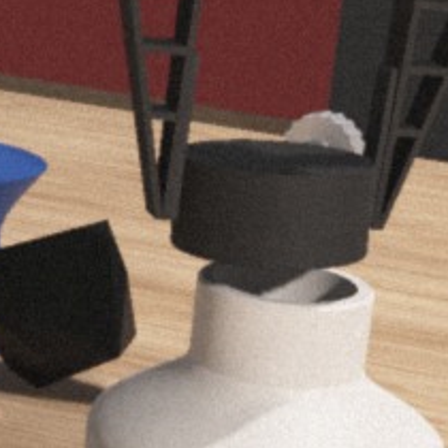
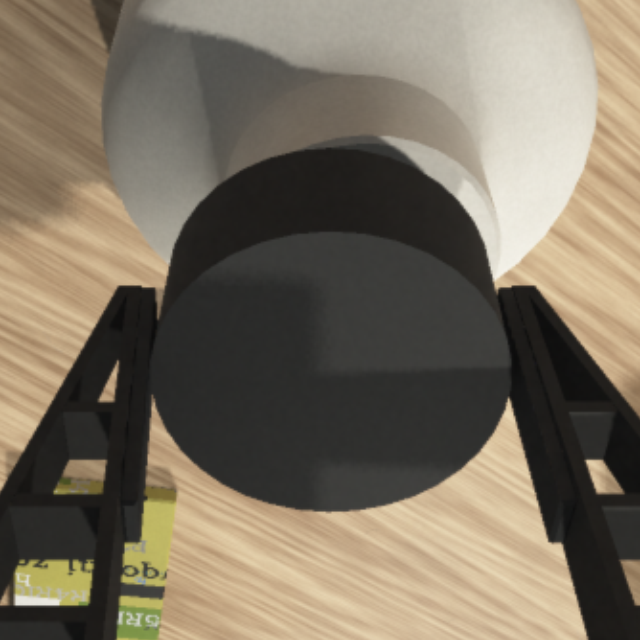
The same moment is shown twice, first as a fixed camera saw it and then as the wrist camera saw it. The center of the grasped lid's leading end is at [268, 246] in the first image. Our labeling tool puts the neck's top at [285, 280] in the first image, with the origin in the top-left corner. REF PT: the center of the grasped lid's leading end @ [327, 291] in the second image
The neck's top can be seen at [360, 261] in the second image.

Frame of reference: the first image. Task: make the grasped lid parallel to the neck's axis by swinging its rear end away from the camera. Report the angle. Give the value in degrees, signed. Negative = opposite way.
-1
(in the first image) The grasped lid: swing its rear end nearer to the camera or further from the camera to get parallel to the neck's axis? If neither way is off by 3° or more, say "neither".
neither
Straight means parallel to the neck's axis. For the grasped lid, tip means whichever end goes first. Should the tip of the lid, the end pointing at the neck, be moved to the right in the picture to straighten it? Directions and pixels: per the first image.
No
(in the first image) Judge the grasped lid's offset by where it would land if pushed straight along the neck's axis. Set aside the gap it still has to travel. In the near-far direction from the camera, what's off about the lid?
It's too near the camera.
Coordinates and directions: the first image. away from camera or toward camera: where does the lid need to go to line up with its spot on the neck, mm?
away from camera, 1.7 mm
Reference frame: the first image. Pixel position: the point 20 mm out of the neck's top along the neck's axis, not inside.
[296, 199]
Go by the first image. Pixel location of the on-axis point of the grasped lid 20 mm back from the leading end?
[274, 163]
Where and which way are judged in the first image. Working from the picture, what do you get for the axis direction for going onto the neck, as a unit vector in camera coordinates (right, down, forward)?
[-0.10, 0.95, 0.29]
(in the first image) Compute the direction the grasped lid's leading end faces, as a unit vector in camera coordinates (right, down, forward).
[-0.06, 0.96, 0.26]
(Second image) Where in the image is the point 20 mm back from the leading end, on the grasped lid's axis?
[328, 376]
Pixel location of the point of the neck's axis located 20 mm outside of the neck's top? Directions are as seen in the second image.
[369, 345]
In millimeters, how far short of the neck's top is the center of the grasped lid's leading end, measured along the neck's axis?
8.3 mm
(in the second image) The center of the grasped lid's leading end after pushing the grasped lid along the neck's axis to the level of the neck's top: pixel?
[325, 258]
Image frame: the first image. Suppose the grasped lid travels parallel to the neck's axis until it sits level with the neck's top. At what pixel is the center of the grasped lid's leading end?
[264, 279]
